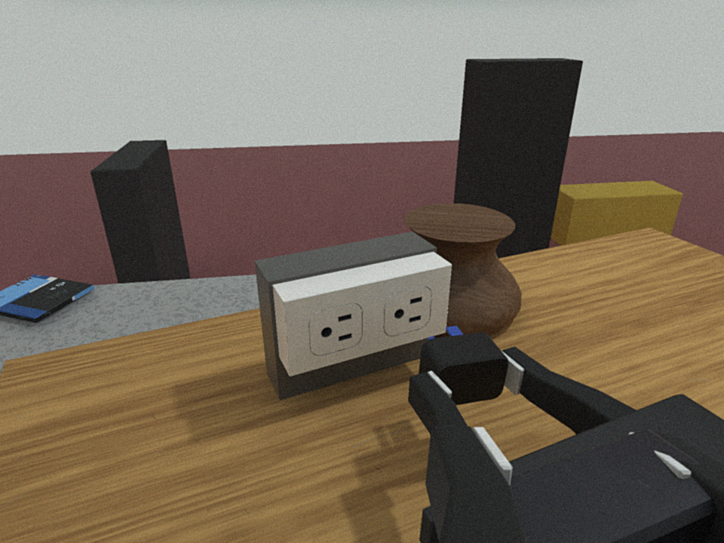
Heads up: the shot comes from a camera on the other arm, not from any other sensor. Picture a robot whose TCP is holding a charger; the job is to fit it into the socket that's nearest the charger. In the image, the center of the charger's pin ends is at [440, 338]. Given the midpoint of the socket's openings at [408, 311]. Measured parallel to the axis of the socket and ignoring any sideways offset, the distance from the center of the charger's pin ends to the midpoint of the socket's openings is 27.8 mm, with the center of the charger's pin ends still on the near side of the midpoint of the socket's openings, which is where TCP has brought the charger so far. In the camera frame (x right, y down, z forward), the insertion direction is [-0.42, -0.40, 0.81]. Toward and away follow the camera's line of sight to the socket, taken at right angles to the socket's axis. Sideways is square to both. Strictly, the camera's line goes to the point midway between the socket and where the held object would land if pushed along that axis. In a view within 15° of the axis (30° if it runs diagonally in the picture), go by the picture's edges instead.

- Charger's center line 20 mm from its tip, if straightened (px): [462, 358]
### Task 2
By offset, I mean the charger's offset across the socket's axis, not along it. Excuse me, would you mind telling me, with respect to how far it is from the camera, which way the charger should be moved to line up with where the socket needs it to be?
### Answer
Nearer the camera
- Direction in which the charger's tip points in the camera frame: [-0.25, -0.45, 0.86]
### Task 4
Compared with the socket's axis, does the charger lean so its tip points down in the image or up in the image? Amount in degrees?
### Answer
9 degrees up
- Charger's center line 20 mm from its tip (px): [456, 360]
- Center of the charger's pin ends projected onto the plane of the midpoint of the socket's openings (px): [414, 314]
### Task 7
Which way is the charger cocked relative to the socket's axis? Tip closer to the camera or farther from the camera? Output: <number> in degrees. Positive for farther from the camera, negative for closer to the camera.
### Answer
6
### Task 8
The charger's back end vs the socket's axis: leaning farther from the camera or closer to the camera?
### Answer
Closer
